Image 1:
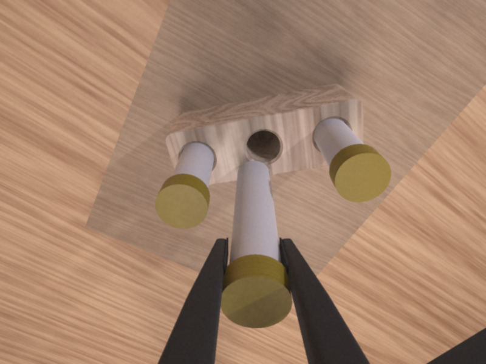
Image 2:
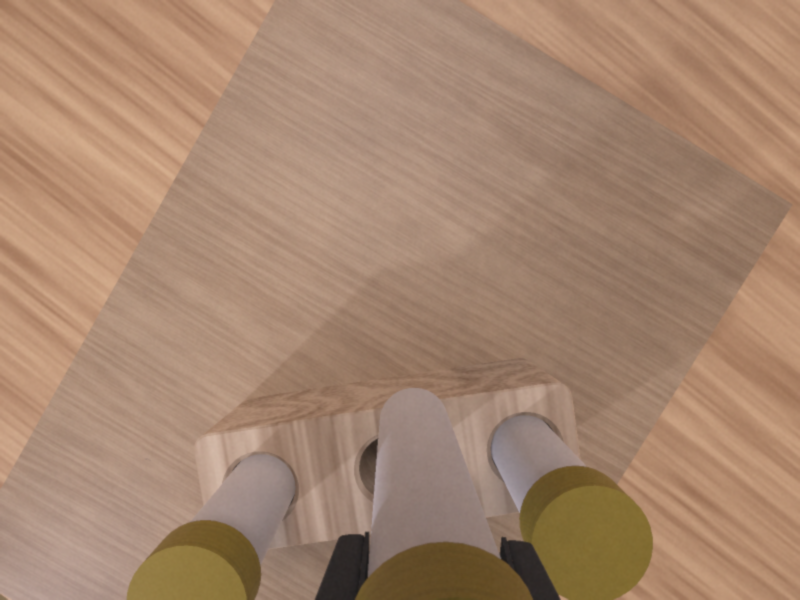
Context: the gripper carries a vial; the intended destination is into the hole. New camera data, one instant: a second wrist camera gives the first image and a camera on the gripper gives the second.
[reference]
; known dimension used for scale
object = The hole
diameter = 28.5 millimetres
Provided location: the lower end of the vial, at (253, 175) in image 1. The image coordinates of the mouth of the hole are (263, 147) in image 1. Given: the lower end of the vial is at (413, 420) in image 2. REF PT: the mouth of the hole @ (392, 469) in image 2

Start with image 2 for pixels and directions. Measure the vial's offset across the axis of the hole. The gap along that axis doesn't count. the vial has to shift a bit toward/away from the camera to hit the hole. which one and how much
away, 22.2 mm

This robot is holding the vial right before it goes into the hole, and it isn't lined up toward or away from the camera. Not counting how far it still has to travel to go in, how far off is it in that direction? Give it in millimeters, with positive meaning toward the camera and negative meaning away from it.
+22.2 mm

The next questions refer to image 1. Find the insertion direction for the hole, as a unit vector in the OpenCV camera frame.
[0.01, -0.47, 0.88]

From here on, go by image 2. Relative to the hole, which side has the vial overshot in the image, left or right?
Right

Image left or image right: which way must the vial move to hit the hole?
Image left

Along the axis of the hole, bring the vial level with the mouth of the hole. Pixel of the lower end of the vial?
(413, 417)

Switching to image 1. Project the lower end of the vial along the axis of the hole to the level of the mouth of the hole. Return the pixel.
(253, 172)

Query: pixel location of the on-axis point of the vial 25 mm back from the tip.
(253, 189)

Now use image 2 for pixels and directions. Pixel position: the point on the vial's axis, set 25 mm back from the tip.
(416, 441)

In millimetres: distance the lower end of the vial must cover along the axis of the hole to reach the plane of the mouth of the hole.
5.3 mm

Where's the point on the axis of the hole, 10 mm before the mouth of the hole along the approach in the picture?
(392, 479)

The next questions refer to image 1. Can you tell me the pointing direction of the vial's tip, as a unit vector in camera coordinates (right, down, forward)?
[0.02, -0.45, 0.89]

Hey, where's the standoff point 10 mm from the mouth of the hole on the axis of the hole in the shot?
(264, 152)

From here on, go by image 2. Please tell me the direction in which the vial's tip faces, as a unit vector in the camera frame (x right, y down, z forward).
[-0.02, -0.07, 1.00]

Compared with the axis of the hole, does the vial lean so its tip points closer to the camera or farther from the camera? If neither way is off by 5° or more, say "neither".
neither

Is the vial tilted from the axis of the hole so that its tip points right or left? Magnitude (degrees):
1° left

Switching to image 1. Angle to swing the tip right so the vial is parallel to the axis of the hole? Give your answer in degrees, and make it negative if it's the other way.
-1

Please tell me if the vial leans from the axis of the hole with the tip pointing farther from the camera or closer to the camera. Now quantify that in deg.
1° farther
